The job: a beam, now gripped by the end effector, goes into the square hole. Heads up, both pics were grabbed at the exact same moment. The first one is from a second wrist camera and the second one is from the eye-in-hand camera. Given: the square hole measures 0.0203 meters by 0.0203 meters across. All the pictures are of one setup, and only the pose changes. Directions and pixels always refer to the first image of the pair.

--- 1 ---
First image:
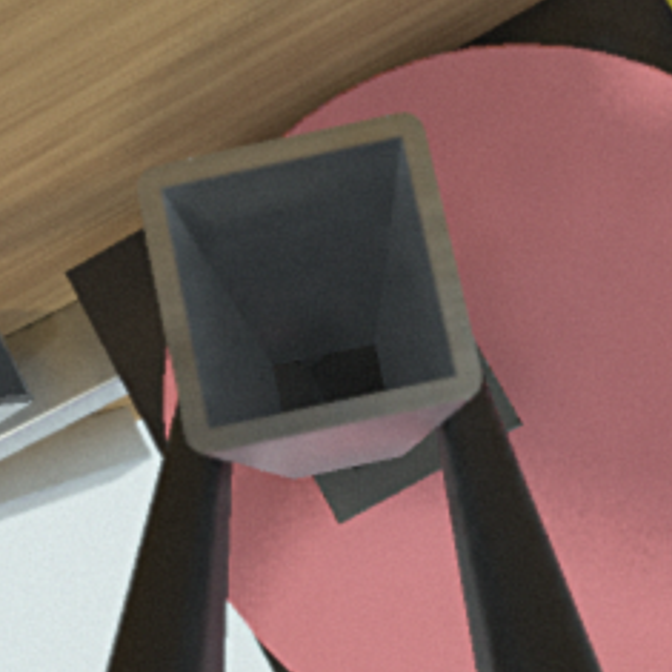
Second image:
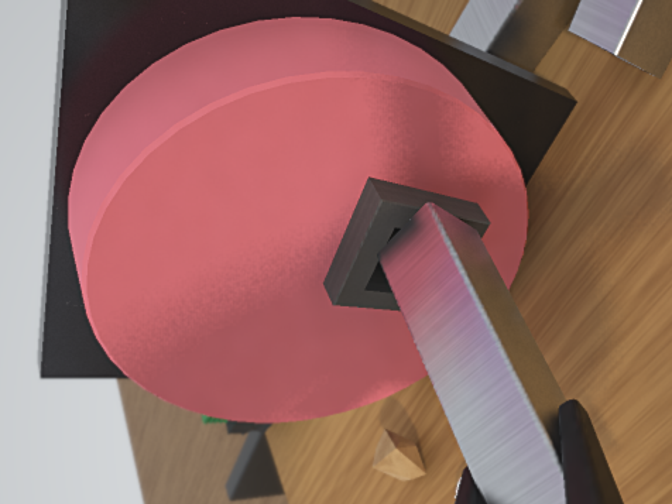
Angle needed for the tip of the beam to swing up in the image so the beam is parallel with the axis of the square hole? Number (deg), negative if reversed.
2

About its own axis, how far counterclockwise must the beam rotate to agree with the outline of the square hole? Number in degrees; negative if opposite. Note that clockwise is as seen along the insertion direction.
17

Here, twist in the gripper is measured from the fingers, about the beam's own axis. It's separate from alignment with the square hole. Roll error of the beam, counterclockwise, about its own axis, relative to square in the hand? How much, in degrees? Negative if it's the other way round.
8

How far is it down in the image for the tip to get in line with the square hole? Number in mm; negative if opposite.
-4

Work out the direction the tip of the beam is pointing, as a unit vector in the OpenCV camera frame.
[0.05, 0.13, 0.99]

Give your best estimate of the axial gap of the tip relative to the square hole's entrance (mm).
1 mm

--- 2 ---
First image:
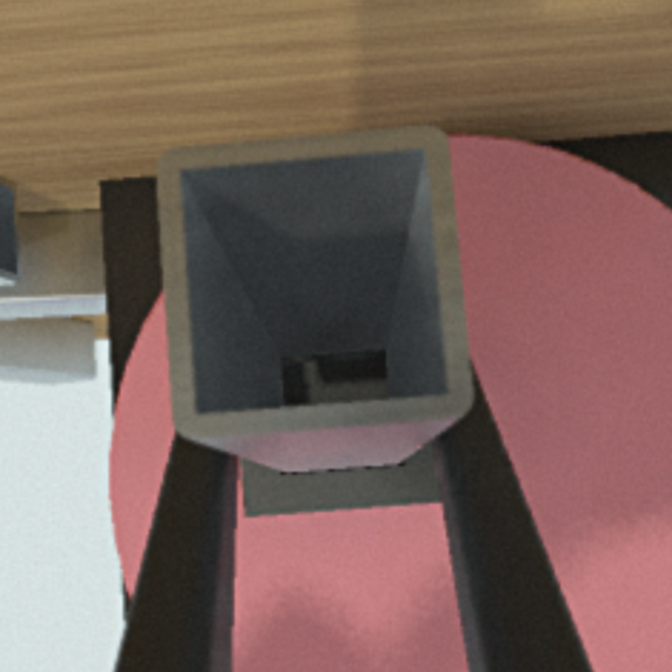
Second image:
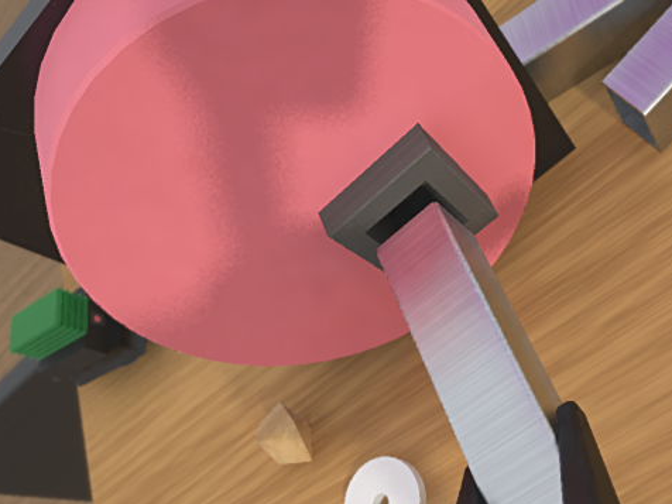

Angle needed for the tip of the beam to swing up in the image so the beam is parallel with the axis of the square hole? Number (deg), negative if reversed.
0

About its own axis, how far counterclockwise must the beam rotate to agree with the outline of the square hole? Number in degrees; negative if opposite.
0

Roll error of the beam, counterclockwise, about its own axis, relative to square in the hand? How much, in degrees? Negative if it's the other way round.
0

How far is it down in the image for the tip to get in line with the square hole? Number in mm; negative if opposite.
0

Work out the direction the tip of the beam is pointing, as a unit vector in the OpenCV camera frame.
[0.05, 0.13, 0.99]

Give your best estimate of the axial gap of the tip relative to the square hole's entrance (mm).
6 mm

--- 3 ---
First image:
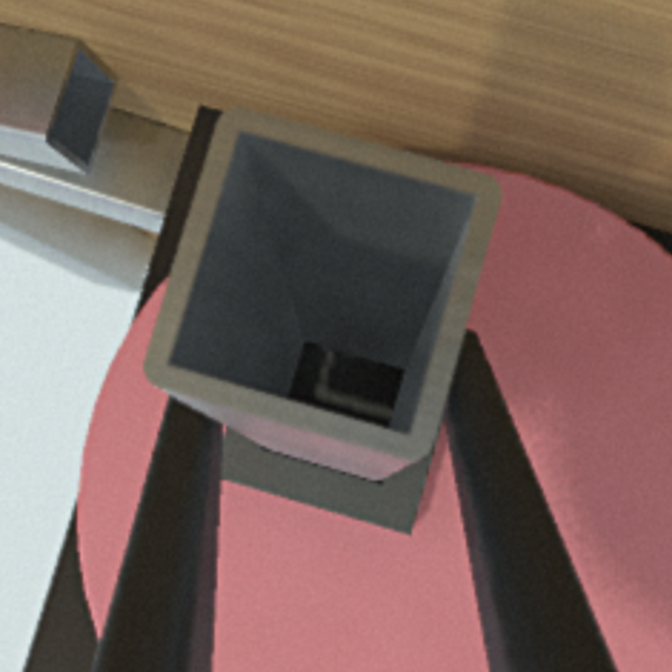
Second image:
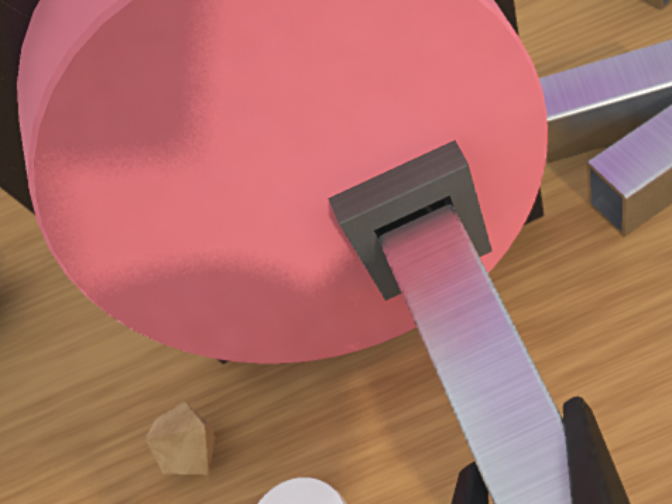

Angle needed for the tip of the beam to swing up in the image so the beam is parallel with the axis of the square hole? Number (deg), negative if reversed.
0

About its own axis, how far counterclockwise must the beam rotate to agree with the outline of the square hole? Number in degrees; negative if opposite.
0

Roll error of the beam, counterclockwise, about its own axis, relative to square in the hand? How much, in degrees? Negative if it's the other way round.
-21

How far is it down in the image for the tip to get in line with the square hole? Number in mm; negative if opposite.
0

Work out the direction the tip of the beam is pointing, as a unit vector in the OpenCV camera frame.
[0.05, 0.13, 0.99]

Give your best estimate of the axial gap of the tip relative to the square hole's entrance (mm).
2 mm

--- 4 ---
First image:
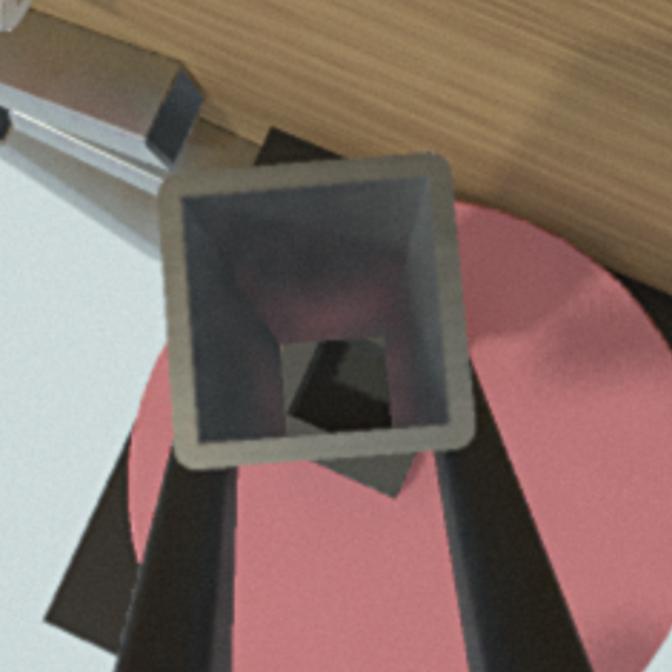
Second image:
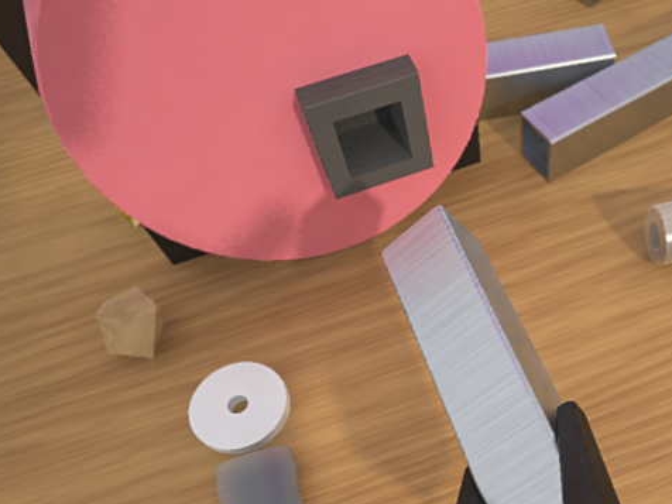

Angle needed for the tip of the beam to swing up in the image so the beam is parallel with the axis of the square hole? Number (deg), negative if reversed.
-2

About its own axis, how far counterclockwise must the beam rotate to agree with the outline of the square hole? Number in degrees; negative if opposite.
-29

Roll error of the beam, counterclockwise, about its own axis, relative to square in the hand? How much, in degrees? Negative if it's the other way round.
0

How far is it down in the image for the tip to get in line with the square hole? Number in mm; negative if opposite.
-5

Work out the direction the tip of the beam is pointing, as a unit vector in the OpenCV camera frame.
[0.05, 0.10, 0.99]

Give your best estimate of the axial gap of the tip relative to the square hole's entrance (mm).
49 mm
